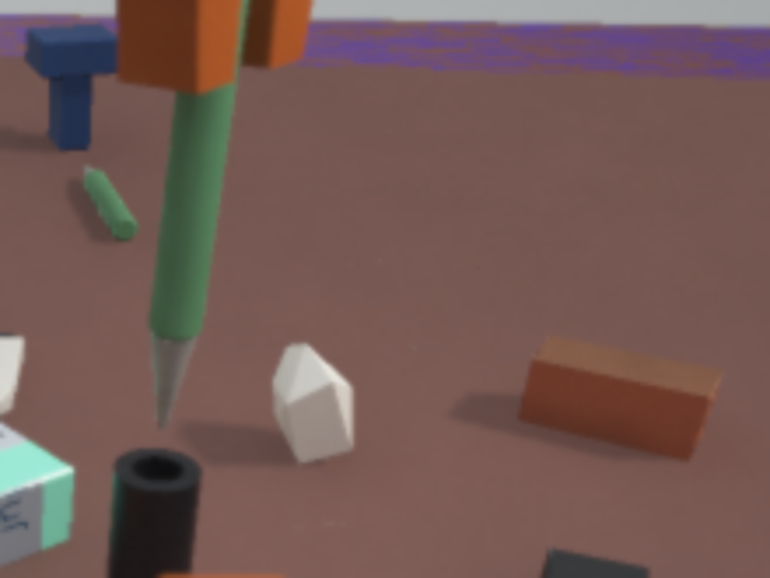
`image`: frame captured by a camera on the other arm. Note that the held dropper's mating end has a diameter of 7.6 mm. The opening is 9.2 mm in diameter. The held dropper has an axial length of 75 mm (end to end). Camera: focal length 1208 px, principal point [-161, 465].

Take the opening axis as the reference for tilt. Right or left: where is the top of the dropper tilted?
right

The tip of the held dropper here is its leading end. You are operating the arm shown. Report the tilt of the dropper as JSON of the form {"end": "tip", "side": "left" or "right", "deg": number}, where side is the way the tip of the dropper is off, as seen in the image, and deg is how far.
{"end": "tip", "side": "left", "deg": 2}

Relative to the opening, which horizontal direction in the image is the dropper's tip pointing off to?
Left

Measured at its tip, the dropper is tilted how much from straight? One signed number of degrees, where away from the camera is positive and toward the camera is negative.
-3°
